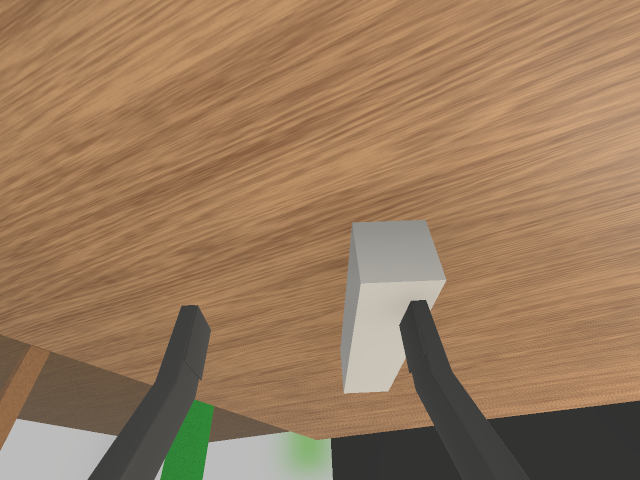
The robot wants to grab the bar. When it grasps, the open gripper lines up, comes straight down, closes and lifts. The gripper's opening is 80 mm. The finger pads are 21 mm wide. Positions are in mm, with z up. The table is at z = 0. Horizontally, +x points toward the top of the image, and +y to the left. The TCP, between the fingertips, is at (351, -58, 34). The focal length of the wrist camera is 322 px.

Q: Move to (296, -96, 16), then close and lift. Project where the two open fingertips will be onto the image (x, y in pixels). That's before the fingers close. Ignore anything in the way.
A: (304, 330) and (444, 327)

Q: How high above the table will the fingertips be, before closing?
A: 16 mm

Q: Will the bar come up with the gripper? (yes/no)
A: yes

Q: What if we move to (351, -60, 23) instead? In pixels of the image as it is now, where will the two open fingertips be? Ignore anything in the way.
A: (216, 294) and (405, 290)

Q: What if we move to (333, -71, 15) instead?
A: (249, 296) and (414, 293)
